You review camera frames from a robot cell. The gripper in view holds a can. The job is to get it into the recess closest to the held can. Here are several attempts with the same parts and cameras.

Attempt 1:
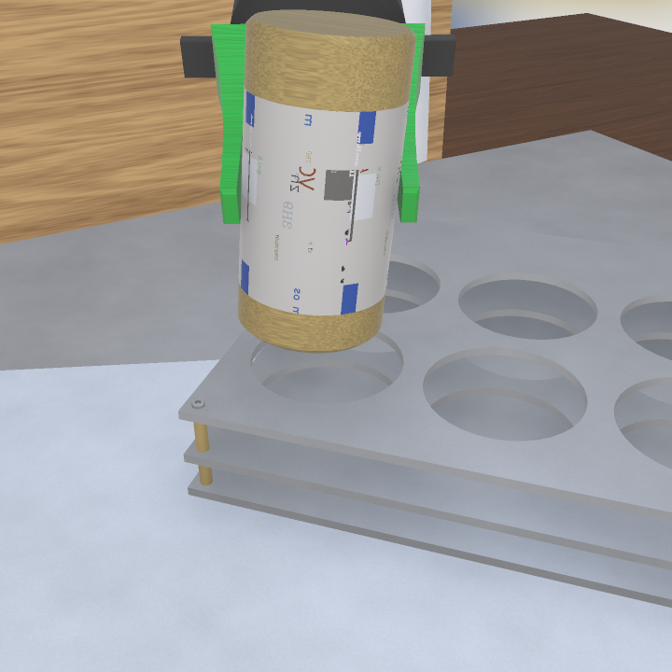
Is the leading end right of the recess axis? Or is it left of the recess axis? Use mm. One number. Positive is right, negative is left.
-6.6
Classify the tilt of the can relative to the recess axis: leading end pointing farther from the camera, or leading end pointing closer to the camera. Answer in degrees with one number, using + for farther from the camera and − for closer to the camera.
-2.6
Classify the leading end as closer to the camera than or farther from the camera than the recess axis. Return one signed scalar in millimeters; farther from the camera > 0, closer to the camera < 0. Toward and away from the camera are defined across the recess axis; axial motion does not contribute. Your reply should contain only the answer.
-5.4
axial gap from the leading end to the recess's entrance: 21.5 mm

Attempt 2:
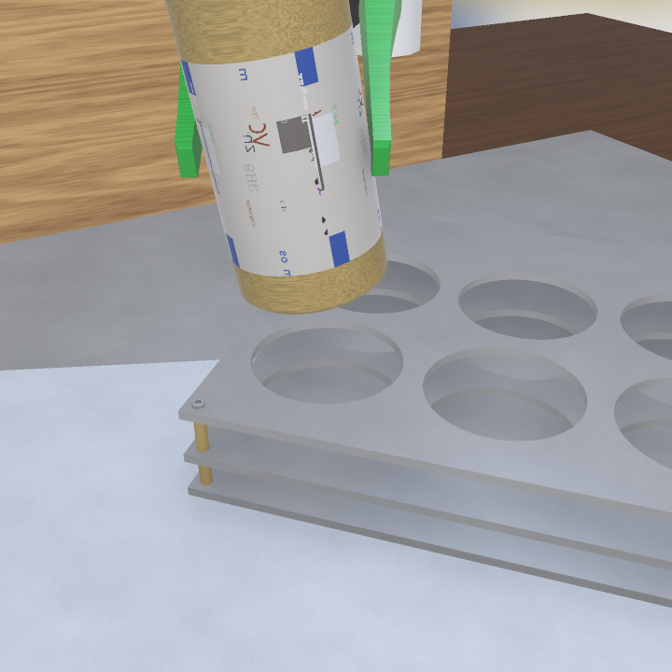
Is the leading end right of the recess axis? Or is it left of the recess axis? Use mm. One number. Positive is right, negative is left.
-4.6
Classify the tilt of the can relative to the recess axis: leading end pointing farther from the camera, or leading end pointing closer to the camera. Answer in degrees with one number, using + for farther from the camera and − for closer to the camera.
0.6
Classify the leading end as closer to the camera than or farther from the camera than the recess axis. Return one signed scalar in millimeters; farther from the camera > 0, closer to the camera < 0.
-8.1
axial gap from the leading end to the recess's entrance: 40.9 mm

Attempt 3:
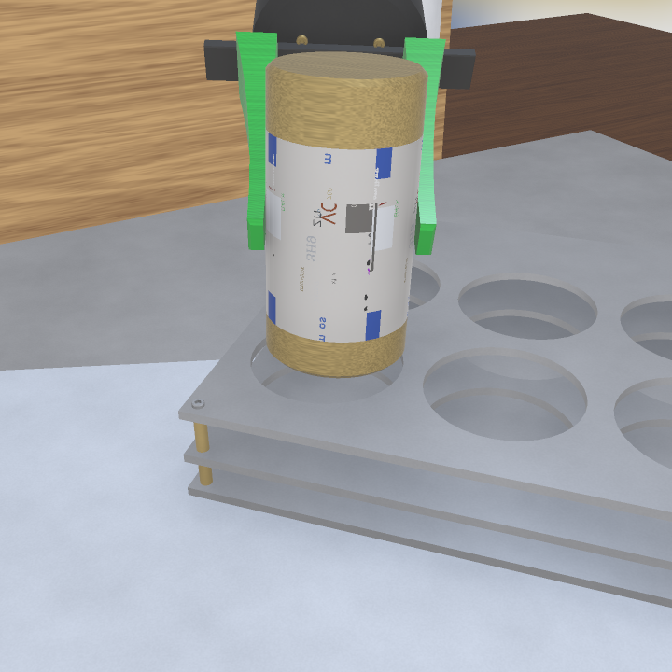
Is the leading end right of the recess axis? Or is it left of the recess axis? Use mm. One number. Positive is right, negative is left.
3.4
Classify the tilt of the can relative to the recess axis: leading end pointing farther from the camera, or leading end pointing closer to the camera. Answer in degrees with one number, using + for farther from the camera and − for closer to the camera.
-3.5
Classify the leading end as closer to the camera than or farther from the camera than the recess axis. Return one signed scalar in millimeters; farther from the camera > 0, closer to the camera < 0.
-0.1
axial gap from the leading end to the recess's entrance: 6.4 mm

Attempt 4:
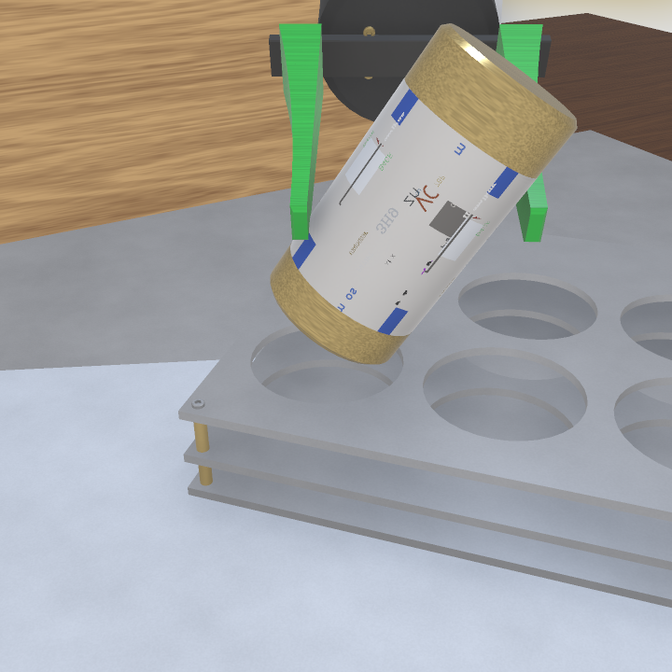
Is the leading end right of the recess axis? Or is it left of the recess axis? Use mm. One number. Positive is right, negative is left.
1.2
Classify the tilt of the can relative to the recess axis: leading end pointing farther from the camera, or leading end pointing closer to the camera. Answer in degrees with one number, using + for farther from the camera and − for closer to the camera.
-0.8
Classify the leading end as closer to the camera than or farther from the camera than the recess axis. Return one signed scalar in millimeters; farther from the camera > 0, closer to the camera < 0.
-9.8
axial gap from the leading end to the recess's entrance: 25.3 mm
